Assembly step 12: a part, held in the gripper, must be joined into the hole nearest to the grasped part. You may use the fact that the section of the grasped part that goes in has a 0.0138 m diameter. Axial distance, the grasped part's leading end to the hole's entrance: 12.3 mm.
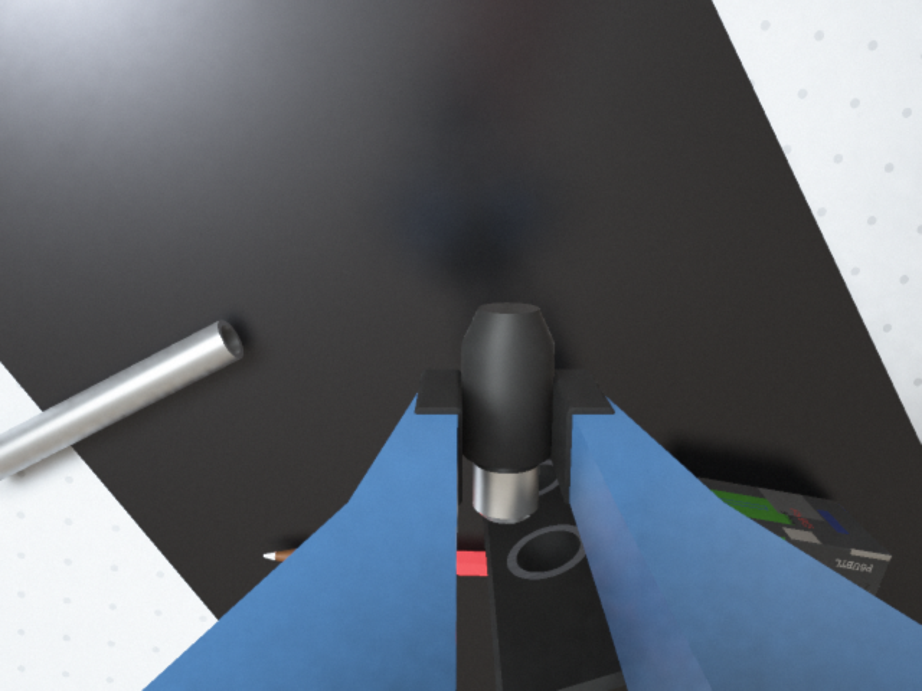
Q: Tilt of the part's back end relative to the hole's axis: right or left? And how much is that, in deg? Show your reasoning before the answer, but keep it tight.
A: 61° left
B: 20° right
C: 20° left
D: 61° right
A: Leading end at [505, 513]
30 mm back along its center line: [507, 377]
If it were straight, that would be at [457, 388]
The difference has a component of 51.0 px right
At about 4.94 px/mm, that's 51.0 / 4.94 = 10.3 mm
Its back end leans asin(10.3 / 30) = 20° that way, so its leading end points left
=> B

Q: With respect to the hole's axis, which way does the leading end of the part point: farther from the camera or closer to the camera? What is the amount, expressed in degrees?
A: Closer, 2°

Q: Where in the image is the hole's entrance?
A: [548, 550]

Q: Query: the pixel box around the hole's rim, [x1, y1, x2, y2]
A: [516, 530, 580, 572]

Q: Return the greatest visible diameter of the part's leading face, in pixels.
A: 45 px

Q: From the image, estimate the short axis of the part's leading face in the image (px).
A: 20 px

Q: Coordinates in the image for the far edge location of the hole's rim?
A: [541, 534]

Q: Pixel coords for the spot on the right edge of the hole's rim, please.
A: [579, 539]

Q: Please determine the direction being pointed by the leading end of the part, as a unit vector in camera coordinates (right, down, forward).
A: [0.00, 0.97, 0.24]

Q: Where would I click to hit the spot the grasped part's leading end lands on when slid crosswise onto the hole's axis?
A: [530, 503]

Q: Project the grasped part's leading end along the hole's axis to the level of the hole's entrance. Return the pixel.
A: [523, 560]

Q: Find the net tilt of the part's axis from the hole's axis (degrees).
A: 20°
